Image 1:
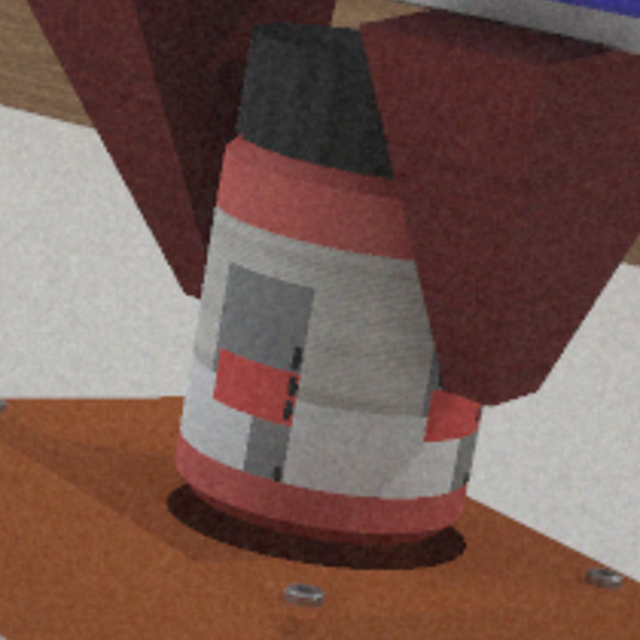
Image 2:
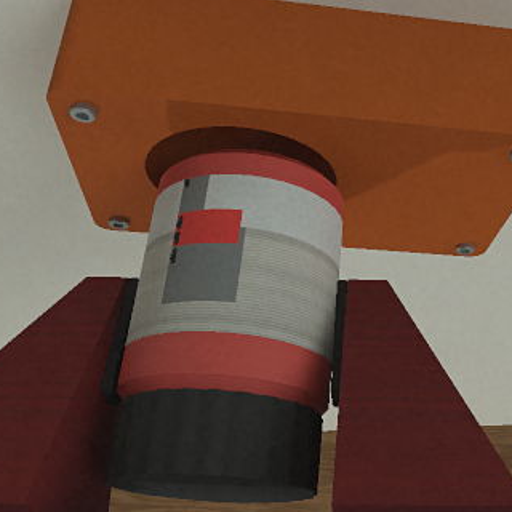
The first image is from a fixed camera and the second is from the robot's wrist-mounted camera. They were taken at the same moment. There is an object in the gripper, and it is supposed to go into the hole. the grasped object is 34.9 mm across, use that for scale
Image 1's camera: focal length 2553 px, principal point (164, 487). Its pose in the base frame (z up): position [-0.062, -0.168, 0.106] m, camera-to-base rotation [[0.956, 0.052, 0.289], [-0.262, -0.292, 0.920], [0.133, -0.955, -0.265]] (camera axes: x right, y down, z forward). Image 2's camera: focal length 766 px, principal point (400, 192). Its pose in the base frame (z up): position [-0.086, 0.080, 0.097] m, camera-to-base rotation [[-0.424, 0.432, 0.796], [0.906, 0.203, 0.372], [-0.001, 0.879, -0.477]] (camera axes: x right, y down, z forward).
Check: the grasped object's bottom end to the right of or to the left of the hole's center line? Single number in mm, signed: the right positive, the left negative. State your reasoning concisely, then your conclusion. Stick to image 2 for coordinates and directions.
Leading end at (254, 190), hole at (242, 178)
Gap along the axis ≈ 1.8 mm
Pushed straight in, it lands at (255, 182)
Its miss has a component of 13.3 px to the right
Scale that way ≈ 5.27 px/mm
Offset = 13.3 / 5.27 = 2.5 mm
=> 2.5
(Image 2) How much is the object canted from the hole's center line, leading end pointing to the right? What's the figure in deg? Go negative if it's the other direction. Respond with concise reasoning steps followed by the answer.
Leading end at (254, 190)
50 mm back along its center line: (216, 461)
If it were straight, that would be at (226, 461)
The difference has a component of 9.6 px to the left
At about 6.3 px/mm, that's 9.6 / 6.3 = 1.5 mm
Its back end leans asin(1.5 / 50) = 2° that way, so its leading end points to the right
=> 2
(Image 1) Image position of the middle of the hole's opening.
(315, 521)
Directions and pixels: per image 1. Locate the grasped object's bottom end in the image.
(315, 500)
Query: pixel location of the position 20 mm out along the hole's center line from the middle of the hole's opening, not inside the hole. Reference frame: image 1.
(341, 359)
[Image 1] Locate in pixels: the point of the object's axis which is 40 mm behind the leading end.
(374, 174)
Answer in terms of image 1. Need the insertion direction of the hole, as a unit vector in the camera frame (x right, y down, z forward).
[-0.13, 0.96, 0.27]
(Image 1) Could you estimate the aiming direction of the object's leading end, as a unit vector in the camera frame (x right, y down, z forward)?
[-0.15, 0.95, 0.29]
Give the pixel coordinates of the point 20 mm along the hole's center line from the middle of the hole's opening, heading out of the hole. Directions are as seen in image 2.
(231, 274)
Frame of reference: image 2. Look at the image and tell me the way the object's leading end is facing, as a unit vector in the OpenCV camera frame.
[0.03, -0.88, 0.48]
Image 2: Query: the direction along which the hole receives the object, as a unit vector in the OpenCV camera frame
[0.00, -0.88, 0.48]
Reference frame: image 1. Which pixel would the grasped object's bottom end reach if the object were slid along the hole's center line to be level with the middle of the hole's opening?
(313, 514)
